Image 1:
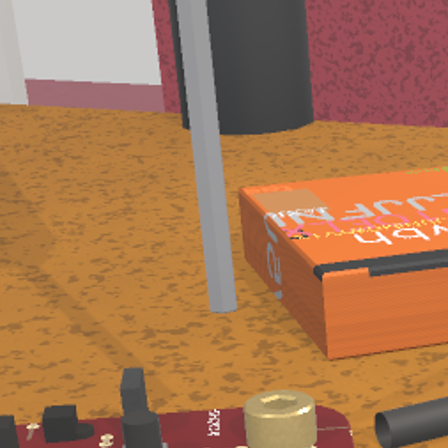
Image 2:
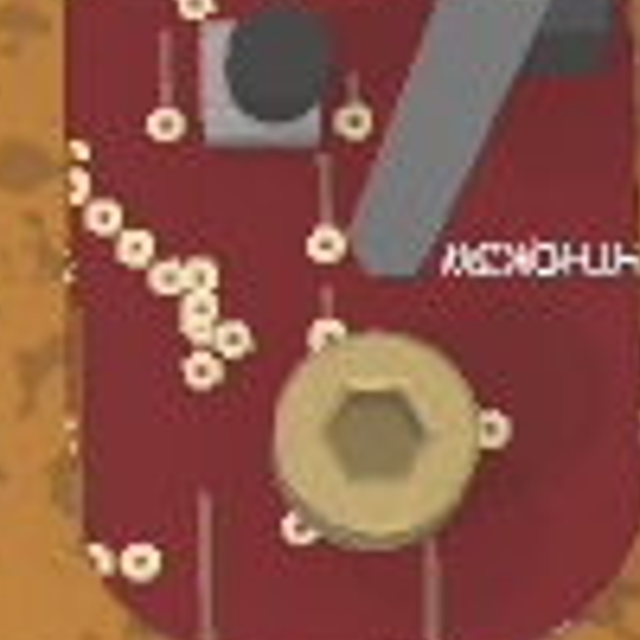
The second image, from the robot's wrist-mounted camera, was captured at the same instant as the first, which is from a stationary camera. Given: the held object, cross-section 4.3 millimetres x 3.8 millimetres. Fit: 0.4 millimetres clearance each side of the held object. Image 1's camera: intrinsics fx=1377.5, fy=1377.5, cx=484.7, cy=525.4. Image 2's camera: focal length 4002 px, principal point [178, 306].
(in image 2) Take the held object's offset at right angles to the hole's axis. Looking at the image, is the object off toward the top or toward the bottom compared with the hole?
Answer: It's off toward the top of the image.

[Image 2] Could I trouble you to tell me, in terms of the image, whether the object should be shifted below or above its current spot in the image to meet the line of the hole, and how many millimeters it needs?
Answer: Below, 7 mm

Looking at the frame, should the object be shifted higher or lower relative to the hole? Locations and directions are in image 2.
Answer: Lower

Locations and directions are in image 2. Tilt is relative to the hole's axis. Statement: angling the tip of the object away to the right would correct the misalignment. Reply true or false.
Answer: true

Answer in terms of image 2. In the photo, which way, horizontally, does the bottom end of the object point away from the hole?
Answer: Left
